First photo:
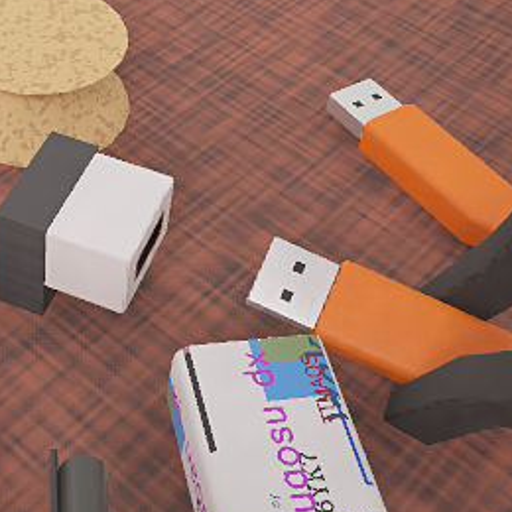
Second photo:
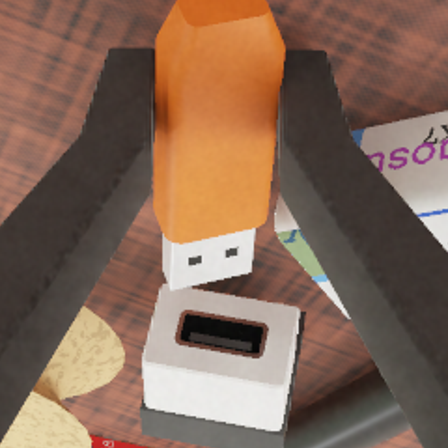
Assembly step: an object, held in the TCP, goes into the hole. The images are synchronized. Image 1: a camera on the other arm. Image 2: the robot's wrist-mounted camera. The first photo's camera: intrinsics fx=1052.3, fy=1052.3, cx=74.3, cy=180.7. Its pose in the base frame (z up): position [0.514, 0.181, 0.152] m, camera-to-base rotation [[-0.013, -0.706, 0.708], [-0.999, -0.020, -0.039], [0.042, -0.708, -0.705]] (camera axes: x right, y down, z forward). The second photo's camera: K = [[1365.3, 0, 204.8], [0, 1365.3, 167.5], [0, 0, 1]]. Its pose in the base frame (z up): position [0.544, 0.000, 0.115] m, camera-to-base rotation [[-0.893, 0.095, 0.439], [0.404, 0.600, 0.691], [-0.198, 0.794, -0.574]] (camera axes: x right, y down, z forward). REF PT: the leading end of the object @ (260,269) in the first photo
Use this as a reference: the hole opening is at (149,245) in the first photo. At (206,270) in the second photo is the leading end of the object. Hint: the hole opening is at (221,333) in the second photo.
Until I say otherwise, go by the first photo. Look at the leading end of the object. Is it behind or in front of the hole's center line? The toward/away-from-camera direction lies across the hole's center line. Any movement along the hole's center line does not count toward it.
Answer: behind
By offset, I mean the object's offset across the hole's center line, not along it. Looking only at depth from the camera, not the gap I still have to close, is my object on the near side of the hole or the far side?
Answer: It's on the far side.
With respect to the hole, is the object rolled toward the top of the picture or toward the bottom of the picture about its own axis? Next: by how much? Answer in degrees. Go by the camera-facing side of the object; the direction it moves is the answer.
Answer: 29° down
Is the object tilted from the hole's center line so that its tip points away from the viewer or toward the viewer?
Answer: toward
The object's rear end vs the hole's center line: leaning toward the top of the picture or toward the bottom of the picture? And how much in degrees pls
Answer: 5° down
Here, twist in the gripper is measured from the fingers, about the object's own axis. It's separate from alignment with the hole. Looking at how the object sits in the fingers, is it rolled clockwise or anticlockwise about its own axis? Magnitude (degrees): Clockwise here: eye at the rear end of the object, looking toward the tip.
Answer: 19° anticlockwise
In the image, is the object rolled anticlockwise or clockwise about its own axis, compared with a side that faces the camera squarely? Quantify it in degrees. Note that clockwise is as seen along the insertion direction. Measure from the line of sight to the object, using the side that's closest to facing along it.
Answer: 13° clockwise
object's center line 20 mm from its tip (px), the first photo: (370,320)
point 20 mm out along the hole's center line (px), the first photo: (259,283)
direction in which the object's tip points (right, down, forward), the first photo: [-0.90, -0.41, 0.17]
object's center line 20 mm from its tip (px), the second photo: (212,174)
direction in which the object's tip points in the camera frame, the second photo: [-0.04, 0.68, 0.73]
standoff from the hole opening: 19 mm
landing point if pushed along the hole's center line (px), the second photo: (206,336)
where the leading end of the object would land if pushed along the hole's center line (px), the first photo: (154,233)
